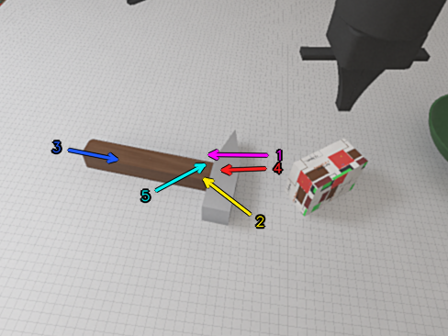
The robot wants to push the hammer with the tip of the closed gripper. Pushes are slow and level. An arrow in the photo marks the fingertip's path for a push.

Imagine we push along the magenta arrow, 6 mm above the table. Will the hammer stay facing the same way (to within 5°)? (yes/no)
no
